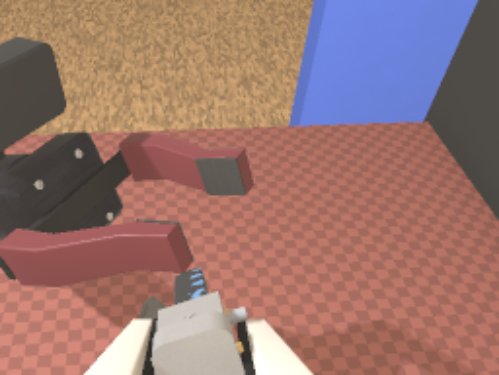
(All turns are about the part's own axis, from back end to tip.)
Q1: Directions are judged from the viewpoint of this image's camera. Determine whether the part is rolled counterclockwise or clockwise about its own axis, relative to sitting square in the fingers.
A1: counterclockwise

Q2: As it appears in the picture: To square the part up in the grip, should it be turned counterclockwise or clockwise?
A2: clockwise
